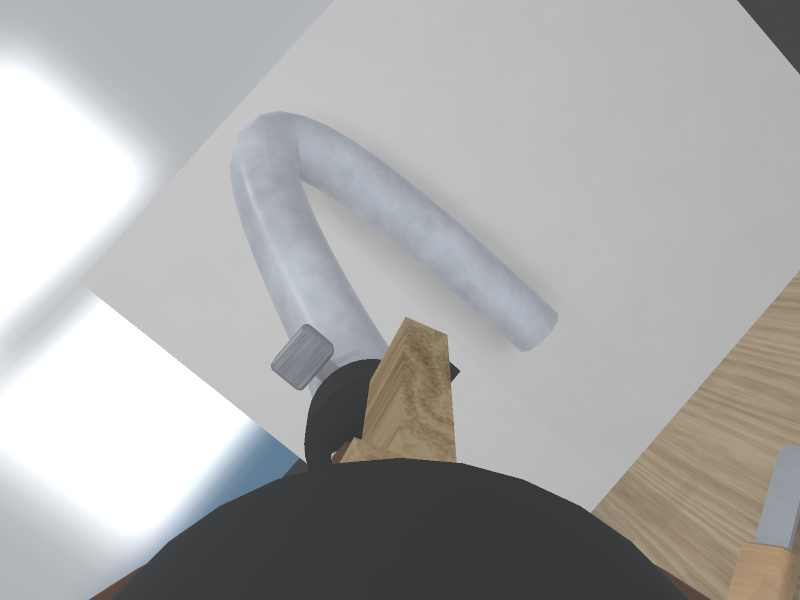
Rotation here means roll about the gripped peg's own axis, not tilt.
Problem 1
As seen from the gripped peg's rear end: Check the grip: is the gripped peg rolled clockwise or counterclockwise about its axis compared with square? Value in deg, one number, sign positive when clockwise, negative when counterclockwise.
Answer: 25
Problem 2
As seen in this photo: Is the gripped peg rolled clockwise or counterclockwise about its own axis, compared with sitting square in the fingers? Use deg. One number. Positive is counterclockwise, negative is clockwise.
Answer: -25
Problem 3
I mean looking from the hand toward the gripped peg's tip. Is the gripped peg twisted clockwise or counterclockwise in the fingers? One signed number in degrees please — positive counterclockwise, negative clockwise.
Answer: -25
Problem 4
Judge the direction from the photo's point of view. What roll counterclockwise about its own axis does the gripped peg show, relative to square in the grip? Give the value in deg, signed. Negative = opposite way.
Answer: -25
